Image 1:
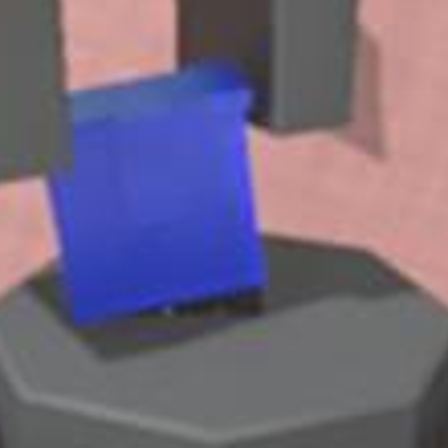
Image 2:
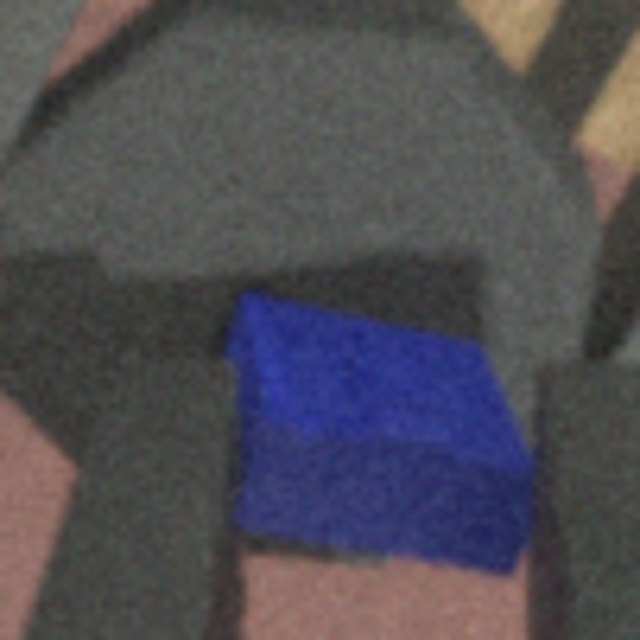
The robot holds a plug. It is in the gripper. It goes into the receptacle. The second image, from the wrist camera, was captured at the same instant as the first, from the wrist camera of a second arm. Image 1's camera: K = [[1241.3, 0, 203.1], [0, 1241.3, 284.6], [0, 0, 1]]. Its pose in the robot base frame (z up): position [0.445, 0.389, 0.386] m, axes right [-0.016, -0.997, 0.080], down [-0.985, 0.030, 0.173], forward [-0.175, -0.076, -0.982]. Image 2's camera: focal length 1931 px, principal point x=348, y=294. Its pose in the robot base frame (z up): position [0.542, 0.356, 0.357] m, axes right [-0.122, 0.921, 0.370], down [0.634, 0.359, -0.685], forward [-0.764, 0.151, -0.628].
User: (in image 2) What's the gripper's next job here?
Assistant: Tilt the plug's back end 10 degrees left and 3 degrees farther from the camera, pivoting on its leading end. Roll it 12 degrees clockwise, as seen from its back end. Shift the plug 0.13 cm left and 0.22 cm farther from the camera. Then slide it straight in.
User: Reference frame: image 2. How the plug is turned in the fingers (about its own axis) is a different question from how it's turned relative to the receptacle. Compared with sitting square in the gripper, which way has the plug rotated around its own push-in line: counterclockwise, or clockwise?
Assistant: It has rotated clockwise, by 17 degrees.
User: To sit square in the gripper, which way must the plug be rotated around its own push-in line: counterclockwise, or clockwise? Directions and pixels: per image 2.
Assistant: It must be rotated counterclockwise, by 17 degrees.
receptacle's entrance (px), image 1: x=167, y=299
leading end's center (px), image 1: x=164, y=286
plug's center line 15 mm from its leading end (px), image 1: x=144, y=164
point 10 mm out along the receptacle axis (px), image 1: x=167, y=216
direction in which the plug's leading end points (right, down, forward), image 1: [0.13, 0.86, 0.50]
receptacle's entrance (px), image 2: x=333, y=369
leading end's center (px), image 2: x=349, y=363
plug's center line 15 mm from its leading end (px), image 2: x=376, y=450
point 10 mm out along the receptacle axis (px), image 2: x=329, y=429
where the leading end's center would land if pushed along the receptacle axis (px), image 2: x=350, y=347
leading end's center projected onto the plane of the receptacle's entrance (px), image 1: x=164, y=308
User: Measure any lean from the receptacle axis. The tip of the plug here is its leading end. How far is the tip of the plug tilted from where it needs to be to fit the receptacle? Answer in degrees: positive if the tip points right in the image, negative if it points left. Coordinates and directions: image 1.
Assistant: +8°
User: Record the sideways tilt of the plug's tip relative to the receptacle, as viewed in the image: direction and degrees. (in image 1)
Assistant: Right, 8°
